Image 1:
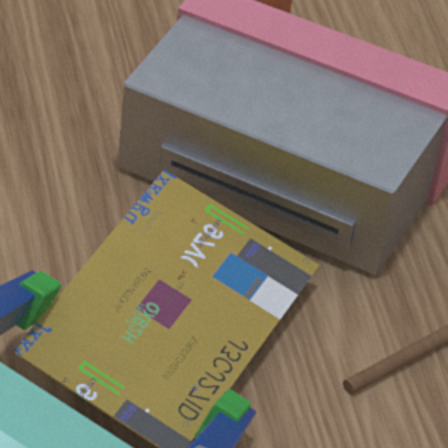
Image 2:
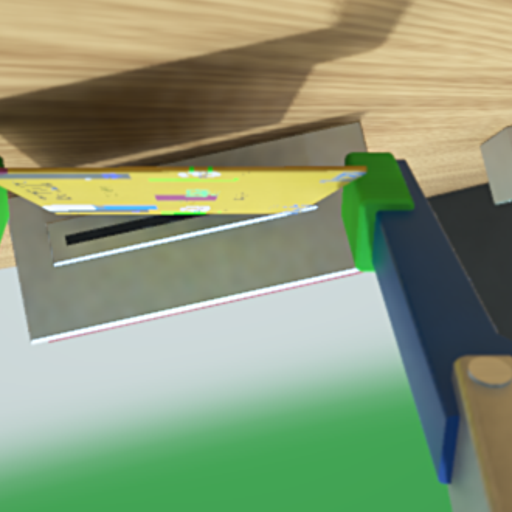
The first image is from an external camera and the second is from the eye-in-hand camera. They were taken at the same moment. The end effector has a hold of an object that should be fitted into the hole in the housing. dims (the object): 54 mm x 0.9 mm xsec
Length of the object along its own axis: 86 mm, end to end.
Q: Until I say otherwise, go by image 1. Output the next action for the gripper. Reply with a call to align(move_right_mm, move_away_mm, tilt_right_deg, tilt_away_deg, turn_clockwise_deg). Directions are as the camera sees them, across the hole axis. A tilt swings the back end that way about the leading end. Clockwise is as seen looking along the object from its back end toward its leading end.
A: align(-0.8, -0.1, 1, 0, -12)
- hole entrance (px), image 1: (253, 196)
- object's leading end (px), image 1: (240, 217)
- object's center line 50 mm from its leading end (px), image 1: (158, 322)
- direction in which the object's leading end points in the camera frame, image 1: [0.57, -0.61, 0.55]
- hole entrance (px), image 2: (181, 215)
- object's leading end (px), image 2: (177, 211)
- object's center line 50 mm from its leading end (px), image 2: (175, 192)
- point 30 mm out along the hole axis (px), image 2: (179, 206)
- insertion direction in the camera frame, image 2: [0.01, 0.16, 0.99]
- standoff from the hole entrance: 9 mm
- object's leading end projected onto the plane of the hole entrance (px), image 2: (178, 214)
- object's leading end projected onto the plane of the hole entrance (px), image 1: (254, 198)
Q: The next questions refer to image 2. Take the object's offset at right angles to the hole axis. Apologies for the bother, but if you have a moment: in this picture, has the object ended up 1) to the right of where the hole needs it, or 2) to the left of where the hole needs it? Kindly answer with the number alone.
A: 2
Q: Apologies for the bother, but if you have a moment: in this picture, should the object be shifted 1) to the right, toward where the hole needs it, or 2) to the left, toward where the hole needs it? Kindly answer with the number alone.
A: 1
